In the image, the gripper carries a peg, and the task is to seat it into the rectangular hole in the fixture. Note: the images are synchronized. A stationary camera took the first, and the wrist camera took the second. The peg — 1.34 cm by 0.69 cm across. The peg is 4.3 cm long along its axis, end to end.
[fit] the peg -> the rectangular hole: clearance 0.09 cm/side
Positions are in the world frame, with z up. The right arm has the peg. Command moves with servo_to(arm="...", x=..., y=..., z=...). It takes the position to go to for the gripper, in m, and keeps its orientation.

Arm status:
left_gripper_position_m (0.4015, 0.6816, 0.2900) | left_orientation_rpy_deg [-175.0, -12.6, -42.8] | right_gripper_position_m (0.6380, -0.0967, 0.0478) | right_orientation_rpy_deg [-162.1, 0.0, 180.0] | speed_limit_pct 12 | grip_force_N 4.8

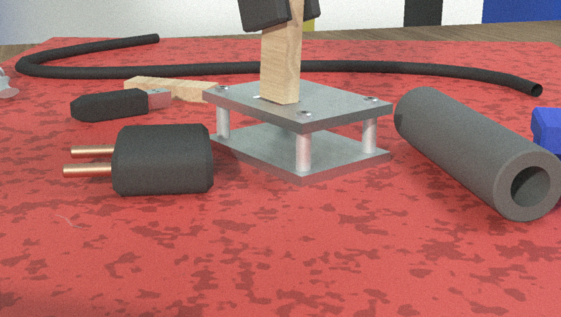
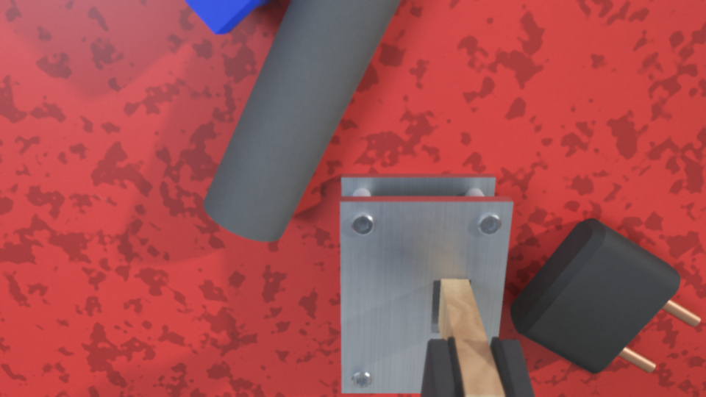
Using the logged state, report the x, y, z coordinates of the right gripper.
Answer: (0.6380, -0.0967, 0.0478)

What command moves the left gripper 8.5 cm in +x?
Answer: servo_to(arm="left", x=0.4865, y=0.6816, z=0.2900)

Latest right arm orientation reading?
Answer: [-162.1, 0.0, 180.0]
